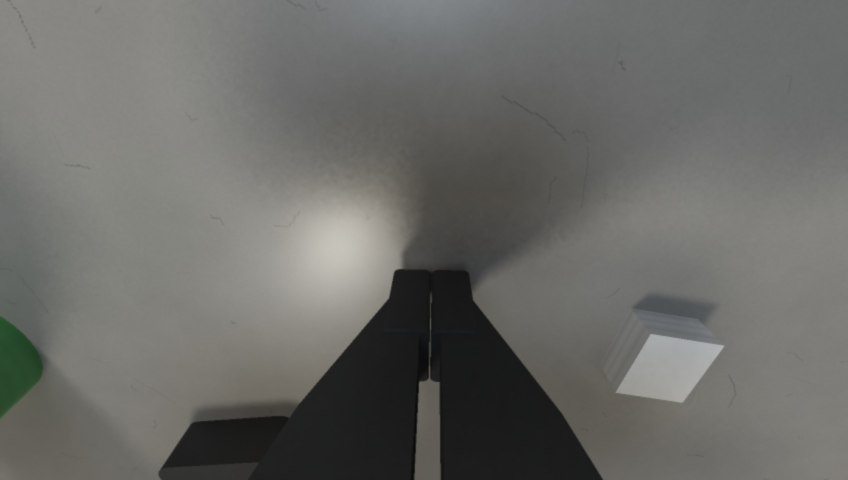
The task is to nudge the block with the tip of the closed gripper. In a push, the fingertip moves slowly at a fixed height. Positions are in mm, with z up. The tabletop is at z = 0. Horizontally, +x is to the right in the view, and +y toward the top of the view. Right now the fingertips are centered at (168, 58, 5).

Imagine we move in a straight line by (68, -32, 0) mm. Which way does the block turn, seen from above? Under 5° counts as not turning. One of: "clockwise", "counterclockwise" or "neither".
counterclockwise

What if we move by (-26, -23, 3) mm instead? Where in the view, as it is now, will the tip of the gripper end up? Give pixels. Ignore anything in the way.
(346, 357)
